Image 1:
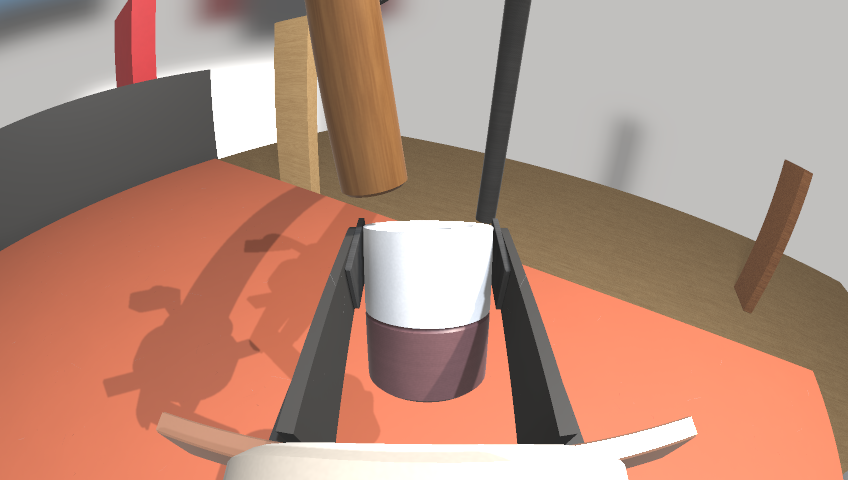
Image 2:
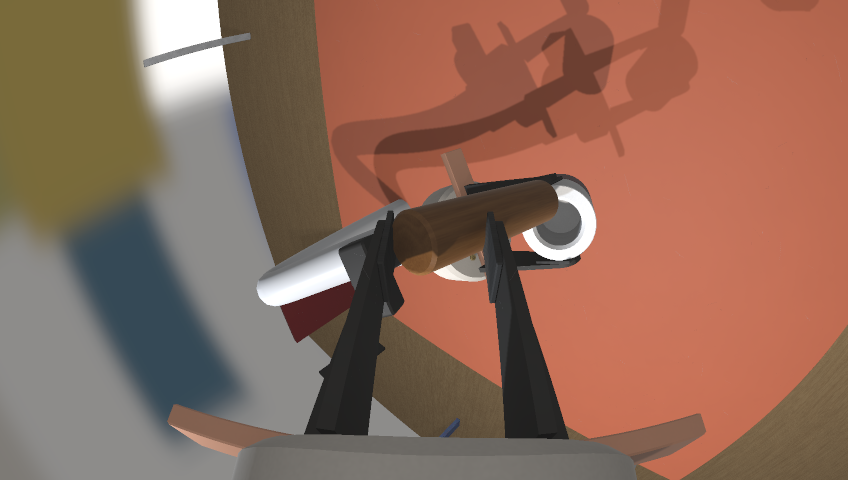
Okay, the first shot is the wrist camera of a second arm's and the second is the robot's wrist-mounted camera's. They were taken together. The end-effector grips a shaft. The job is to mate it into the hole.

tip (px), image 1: (374, 186)
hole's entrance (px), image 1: (428, 224)
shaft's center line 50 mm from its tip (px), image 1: (348, 40)
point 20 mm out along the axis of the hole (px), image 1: (428, 168)
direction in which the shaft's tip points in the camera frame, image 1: [0.14, 0.88, 0.46]
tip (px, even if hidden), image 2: (540, 200)
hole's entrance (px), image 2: (558, 223)
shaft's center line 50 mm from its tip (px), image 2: (487, 218)
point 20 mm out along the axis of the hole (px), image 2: (556, 233)
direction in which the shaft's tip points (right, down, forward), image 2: [0.72, -0.24, 0.65]
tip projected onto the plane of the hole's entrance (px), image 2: (542, 196)
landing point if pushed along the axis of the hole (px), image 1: (375, 225)
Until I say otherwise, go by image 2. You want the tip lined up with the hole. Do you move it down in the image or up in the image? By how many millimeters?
down, 15.1 mm
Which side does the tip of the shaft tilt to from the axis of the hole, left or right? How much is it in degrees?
right, 22°
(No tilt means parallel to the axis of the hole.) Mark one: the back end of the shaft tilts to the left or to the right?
left
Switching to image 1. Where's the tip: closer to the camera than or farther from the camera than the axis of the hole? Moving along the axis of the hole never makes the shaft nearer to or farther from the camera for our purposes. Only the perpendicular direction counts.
closer
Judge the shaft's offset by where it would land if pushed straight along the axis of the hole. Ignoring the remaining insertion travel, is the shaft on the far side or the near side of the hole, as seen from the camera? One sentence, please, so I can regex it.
It is on the near side.
